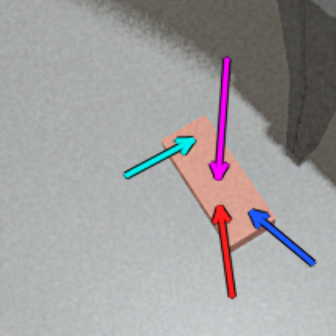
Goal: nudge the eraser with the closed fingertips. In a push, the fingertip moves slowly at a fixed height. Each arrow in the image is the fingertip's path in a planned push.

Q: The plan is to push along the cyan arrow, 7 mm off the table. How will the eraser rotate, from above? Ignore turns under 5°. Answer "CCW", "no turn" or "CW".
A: CW
